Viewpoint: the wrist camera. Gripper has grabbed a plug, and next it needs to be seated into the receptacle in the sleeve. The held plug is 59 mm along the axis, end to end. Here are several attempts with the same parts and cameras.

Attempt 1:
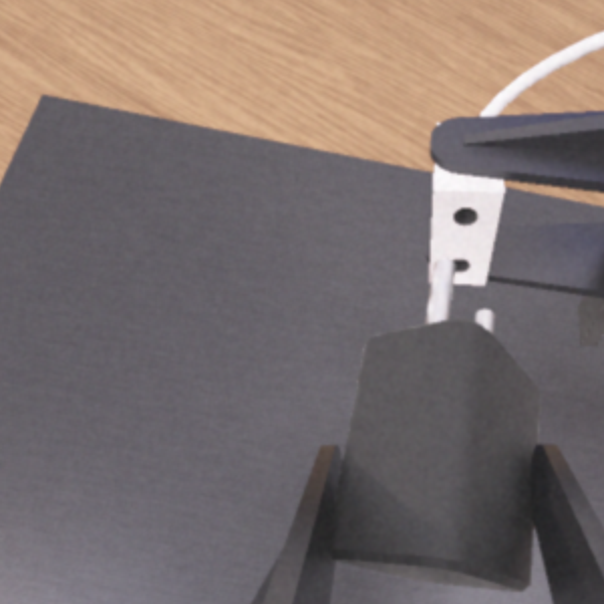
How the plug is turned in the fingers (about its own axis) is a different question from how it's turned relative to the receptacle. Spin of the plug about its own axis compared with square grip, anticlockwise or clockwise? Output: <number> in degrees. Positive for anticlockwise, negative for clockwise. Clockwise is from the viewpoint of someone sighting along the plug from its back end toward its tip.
32.0

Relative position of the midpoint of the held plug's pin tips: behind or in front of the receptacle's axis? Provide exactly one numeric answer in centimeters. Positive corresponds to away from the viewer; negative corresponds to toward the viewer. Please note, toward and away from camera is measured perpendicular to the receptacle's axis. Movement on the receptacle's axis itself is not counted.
-1.9

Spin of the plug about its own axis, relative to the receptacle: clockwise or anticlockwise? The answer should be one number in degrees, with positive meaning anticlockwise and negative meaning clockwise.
31.8

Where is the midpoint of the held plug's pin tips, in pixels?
(466, 290)

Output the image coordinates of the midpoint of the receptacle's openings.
(462, 242)

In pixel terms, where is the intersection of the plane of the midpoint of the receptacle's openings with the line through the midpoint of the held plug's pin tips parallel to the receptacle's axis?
(467, 185)

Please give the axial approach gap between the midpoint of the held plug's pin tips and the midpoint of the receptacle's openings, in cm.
2.9 cm

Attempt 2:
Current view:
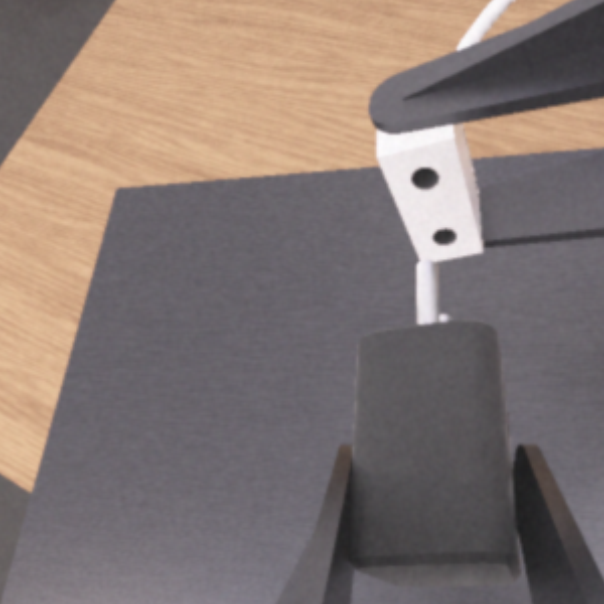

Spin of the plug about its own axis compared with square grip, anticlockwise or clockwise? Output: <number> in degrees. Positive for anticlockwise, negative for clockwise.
12.4

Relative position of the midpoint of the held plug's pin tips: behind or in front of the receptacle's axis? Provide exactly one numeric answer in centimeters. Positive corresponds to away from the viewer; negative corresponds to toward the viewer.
-0.2

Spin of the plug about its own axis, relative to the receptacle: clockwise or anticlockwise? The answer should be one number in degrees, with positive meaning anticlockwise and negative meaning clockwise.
-4.0

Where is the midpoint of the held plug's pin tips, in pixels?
(436, 293)

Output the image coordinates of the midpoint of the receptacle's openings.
(435, 209)

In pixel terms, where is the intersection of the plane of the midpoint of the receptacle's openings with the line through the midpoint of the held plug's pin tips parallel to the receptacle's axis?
(433, 203)

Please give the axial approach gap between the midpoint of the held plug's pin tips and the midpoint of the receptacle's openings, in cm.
2.6 cm

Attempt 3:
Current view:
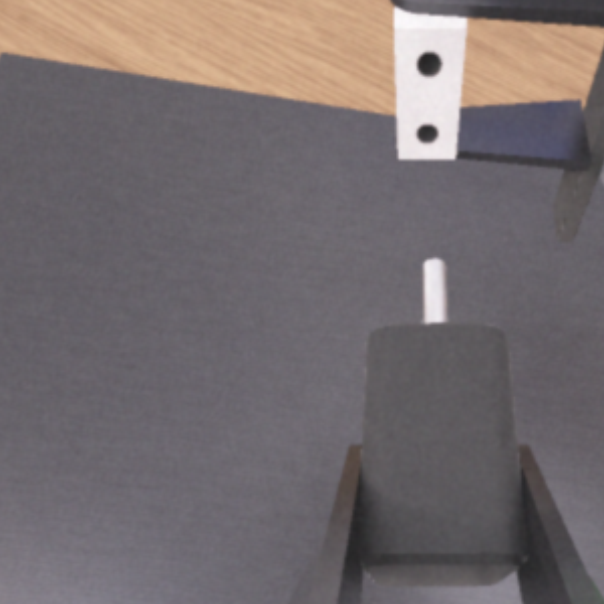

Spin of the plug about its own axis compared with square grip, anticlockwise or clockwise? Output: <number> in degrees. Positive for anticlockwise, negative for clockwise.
0.0

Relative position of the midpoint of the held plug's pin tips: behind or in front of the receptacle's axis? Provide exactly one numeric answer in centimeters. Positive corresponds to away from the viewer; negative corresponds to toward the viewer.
0.0

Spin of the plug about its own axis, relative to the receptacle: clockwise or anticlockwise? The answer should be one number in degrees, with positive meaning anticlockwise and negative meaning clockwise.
0.0

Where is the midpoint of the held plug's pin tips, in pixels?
(432, 293)

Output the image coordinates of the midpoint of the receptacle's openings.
(428, 101)

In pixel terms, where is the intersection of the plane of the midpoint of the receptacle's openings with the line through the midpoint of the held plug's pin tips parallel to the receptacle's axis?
(428, 101)

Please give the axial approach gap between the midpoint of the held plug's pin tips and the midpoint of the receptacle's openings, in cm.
6.1 cm

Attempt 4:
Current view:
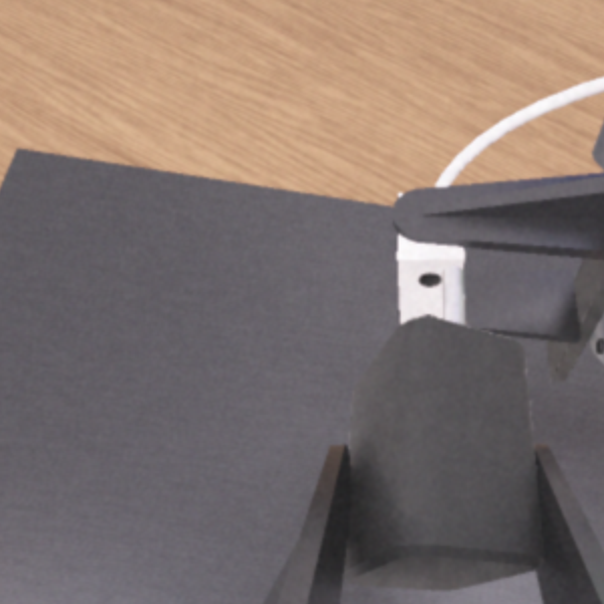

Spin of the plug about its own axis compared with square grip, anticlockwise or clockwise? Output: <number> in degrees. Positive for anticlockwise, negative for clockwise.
-23.9

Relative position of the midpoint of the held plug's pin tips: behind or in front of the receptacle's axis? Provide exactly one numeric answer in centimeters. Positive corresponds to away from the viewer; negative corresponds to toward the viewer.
-2.9

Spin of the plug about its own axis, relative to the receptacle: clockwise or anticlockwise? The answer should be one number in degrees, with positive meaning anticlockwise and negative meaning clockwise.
-23.9

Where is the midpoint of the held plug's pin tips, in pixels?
(432, 298)

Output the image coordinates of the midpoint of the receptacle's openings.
(429, 301)

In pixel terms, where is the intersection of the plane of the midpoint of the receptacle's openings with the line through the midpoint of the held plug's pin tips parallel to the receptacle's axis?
(430, 227)

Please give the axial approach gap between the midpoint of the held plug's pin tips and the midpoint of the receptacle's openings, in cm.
2.0 cm

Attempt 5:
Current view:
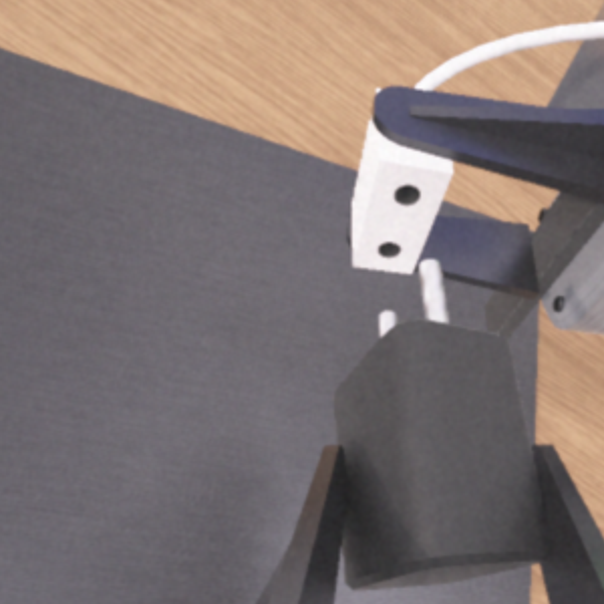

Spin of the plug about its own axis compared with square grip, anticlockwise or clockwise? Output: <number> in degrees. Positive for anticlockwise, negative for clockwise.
-28.6

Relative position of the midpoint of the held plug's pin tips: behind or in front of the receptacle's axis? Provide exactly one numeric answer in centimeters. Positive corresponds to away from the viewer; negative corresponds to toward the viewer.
-0.9

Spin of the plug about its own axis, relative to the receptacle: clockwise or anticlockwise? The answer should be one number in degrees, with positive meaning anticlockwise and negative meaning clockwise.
-13.4

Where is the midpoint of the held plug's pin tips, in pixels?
(406, 291)

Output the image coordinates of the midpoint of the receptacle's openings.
(397, 224)

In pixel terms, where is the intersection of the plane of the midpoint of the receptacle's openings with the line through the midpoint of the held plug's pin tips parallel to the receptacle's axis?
(401, 197)

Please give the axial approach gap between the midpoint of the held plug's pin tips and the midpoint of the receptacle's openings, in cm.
2.6 cm

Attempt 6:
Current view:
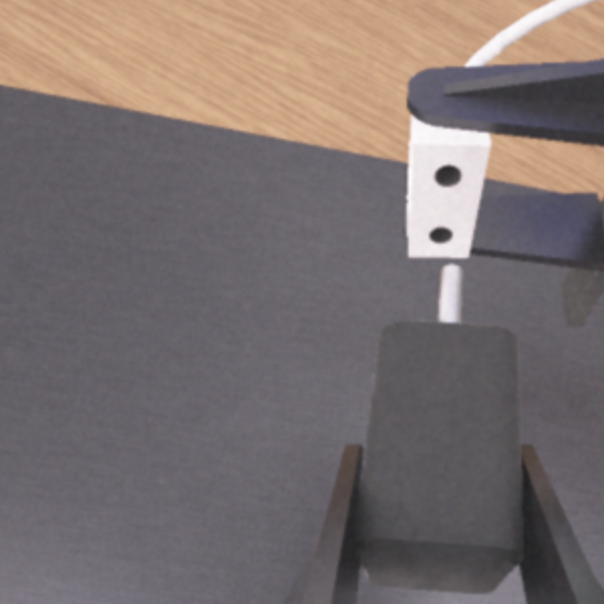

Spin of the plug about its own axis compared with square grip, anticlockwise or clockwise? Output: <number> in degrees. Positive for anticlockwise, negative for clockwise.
-0.1

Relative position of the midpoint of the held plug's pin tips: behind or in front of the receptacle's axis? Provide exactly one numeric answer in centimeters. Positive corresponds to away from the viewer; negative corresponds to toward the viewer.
-0.2

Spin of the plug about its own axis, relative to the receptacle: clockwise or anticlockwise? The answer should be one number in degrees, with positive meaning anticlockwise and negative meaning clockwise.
2.3

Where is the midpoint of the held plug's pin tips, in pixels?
(449, 301)

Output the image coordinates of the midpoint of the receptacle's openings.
(444, 207)

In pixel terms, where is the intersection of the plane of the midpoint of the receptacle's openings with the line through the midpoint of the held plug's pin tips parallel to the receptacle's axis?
(445, 200)

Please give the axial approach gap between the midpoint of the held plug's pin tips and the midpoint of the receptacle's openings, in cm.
2.9 cm

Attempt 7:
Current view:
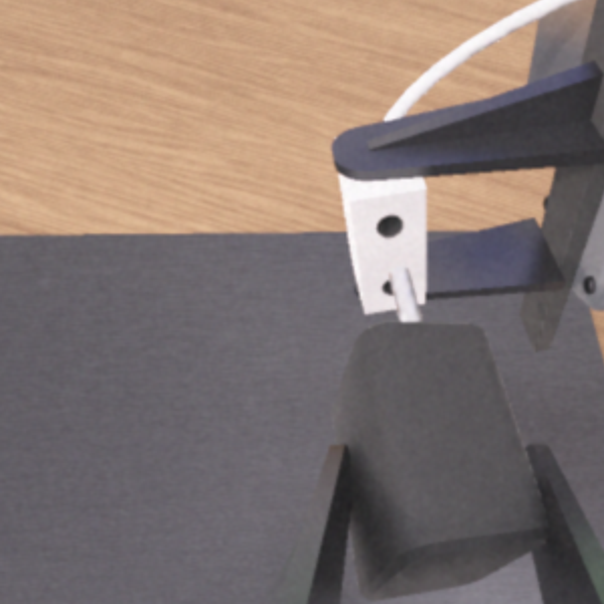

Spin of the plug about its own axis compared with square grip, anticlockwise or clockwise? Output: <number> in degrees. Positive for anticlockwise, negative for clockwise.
-18.0

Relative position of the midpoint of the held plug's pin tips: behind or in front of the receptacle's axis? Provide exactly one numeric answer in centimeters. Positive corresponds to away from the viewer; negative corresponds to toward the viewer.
-0.4

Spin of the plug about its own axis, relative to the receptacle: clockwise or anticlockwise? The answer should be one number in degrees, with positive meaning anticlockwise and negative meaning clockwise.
-18.1

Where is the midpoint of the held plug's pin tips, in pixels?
(386, 303)

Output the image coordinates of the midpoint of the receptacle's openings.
(392, 258)

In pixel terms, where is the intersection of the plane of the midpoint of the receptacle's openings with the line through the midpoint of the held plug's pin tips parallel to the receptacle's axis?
(372, 250)

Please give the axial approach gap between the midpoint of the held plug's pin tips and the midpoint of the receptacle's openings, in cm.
1.7 cm

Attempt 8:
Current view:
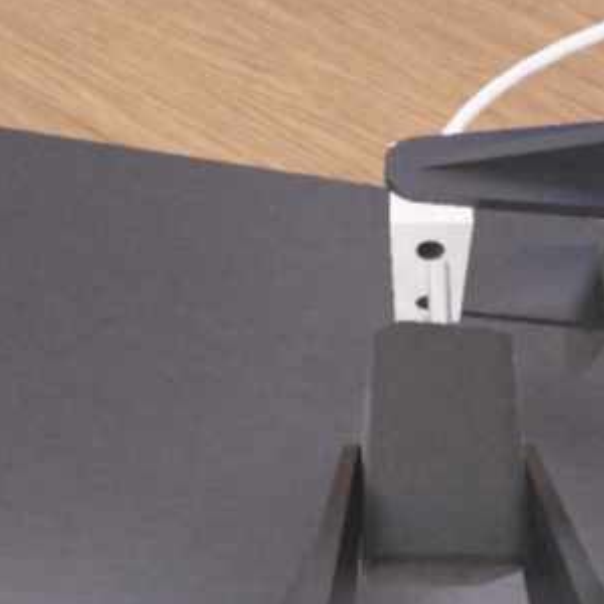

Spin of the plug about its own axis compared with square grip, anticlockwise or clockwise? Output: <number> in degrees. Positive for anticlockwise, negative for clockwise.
-7.9

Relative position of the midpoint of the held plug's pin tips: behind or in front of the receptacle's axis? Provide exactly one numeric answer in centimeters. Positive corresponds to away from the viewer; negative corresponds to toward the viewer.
-0.6

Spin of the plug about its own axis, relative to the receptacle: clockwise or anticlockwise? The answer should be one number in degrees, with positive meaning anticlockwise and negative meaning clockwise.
-7.9

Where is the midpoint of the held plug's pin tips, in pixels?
(430, 293)

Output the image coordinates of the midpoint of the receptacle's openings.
(429, 278)

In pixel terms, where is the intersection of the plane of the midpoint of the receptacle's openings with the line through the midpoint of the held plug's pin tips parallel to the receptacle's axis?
(429, 261)

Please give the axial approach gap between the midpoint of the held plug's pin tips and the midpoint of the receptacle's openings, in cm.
0.9 cm
